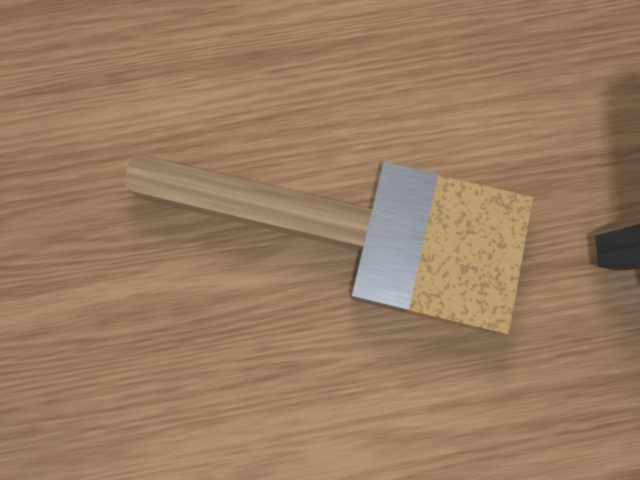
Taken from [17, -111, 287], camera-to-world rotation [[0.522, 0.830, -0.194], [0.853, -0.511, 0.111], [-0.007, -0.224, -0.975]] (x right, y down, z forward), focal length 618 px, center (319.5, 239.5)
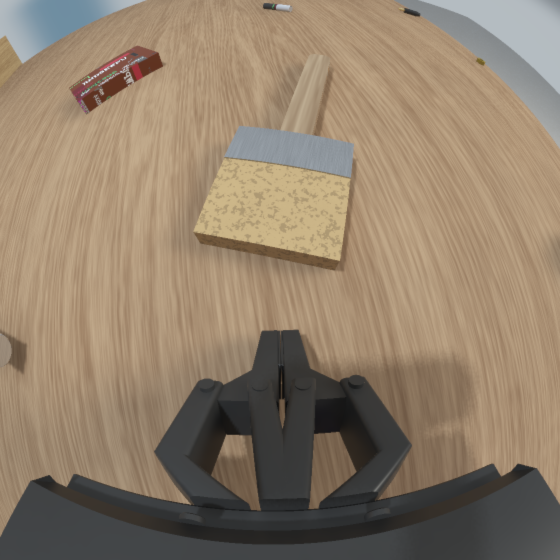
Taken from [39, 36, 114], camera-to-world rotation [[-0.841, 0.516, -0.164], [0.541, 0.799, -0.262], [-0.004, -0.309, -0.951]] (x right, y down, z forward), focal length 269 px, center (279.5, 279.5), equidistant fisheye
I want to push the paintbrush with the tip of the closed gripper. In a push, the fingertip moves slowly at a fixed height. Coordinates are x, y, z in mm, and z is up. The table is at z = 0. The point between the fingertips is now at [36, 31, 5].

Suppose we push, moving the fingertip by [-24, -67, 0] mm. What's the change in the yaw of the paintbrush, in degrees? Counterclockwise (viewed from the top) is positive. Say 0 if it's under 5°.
-8
